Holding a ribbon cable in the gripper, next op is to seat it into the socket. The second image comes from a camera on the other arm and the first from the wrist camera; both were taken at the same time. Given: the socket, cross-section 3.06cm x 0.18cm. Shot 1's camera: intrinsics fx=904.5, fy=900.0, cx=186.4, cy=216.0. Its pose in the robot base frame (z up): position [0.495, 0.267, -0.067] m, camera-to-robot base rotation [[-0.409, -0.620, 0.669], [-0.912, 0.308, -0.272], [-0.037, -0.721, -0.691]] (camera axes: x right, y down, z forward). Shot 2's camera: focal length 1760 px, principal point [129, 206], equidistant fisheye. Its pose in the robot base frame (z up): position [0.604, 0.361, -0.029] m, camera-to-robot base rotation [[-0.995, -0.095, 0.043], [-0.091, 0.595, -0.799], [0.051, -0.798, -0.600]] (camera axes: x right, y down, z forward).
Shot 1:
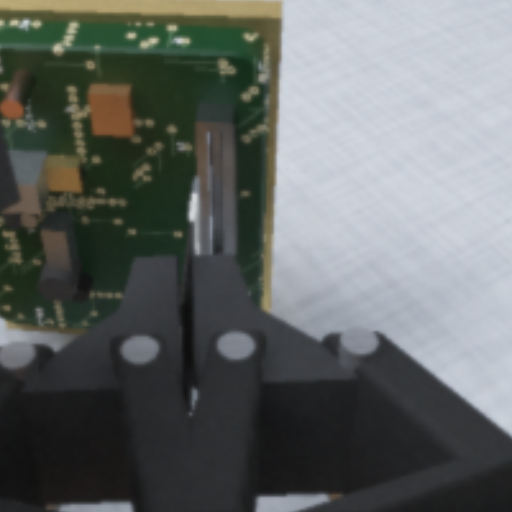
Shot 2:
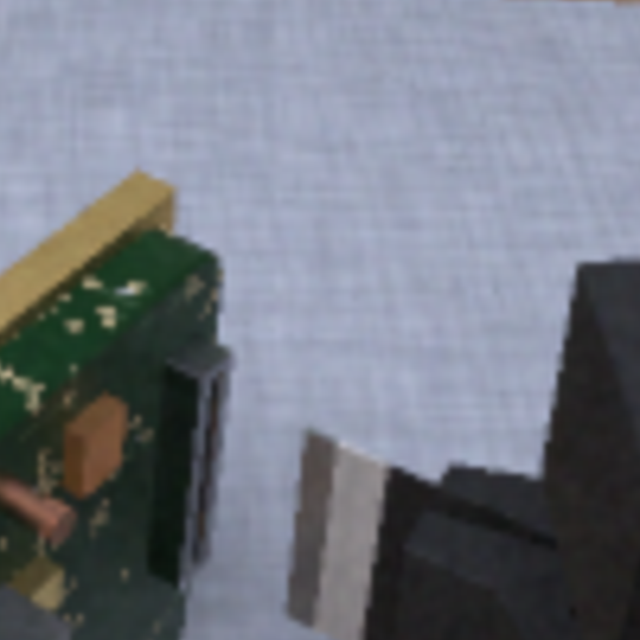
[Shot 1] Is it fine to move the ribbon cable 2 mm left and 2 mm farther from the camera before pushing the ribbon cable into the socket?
No. That move goes the wrong way. Tilt the ribbon cable's back end 3 degrees farther from the camera, pivoting on its leading end. Shift the ribbon cable 2 mm right and 2 mm farther from the camera. Then slide it straight in.
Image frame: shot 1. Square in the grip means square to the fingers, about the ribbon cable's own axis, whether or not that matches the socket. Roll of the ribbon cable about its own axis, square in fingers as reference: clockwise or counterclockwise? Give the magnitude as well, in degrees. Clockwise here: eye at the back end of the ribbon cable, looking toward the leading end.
0 degrees
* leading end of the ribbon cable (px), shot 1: [199, 247]
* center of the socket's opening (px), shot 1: [216, 201]
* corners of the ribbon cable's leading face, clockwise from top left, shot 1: [194, 179], [199, 179], [203, 307], [198, 307]
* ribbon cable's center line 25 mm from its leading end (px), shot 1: [185, 365]
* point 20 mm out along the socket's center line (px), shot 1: [204, 286]
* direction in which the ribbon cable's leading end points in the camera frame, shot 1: [0.09, -0.66, 0.75]
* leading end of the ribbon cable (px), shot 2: [296, 525]
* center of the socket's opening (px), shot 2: [205, 476]
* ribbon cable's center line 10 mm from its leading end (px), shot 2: [374, 562]
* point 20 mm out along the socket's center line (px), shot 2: [353, 556]
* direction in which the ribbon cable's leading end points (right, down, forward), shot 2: [-0.82, -0.33, 0.46]
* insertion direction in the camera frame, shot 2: [-0.81, -0.39, 0.45]
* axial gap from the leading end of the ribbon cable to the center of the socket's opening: 13 mm
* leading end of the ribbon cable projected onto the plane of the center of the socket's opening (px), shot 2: [199, 473]
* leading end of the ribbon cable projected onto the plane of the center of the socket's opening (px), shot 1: [207, 194]
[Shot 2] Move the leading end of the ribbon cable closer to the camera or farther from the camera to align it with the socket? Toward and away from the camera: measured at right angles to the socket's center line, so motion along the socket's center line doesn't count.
farther
